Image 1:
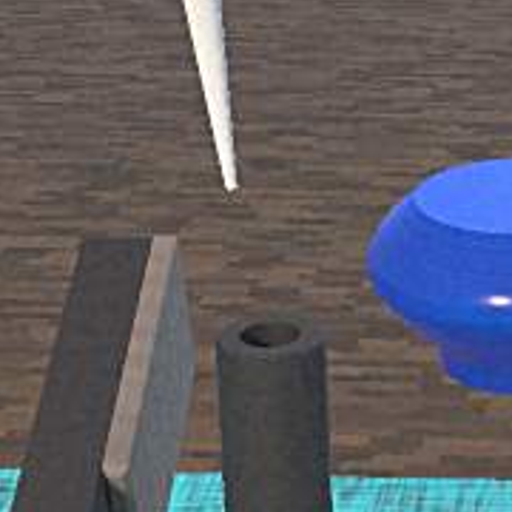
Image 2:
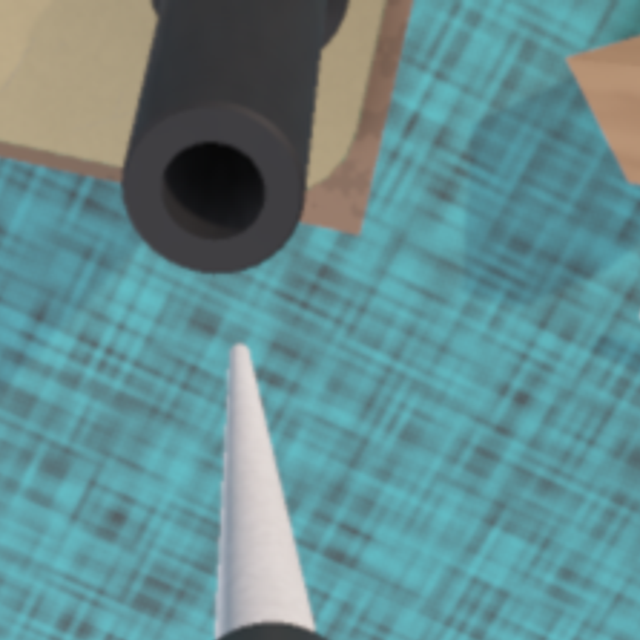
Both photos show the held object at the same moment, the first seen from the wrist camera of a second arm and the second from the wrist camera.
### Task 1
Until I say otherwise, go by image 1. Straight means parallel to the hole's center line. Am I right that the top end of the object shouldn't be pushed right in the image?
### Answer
No

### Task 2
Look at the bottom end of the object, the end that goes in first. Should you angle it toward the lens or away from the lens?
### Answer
toward

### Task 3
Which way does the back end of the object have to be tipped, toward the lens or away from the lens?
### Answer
Away from the lens

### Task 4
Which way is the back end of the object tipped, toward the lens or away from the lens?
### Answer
Toward the lens

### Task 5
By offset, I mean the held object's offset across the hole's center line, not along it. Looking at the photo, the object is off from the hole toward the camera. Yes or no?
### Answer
No

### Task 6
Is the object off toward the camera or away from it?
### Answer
away

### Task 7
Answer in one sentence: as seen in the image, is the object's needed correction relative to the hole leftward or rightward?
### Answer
Its needed correction is rightward.

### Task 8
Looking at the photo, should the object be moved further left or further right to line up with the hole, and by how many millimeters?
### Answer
Further right, 4 mm
